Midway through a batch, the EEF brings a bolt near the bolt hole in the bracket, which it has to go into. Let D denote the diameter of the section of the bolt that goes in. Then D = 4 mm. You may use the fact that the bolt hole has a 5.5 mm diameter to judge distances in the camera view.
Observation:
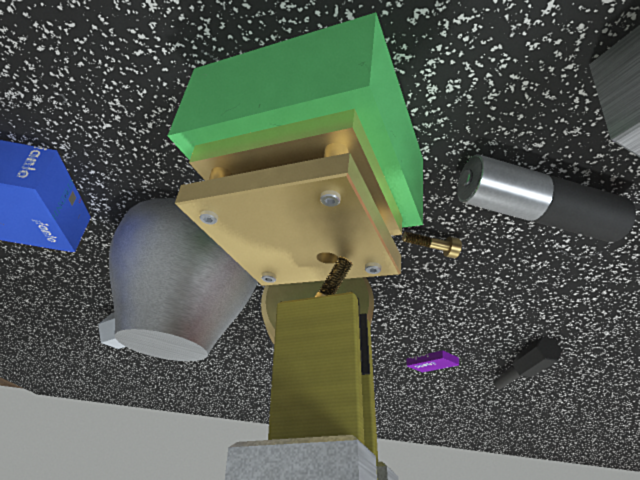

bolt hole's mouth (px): [327, 258]
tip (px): [346, 260]
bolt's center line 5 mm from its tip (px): [335, 278]
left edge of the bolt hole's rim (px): [316, 256]
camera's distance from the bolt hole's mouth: 11.3 cm
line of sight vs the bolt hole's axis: 60.6 degrees
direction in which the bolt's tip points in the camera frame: [0.51, -0.82, 0.27]
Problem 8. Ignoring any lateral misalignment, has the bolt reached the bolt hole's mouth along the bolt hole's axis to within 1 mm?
yes
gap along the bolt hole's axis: 1 mm
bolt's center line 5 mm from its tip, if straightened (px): [344, 279]
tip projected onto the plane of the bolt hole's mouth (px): [346, 257]
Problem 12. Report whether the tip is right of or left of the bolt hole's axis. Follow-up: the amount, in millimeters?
right, 5 mm
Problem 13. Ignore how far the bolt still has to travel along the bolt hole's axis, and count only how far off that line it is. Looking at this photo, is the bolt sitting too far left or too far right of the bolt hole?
It's sitting too far right.
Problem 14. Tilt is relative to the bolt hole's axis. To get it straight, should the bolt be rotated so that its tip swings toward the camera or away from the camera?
Away from the camera
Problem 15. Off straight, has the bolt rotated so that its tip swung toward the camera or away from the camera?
Toward the camera
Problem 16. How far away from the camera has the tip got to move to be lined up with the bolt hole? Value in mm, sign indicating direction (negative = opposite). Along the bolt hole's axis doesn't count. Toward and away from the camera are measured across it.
1
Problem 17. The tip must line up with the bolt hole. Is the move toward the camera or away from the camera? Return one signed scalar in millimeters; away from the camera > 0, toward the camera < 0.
1
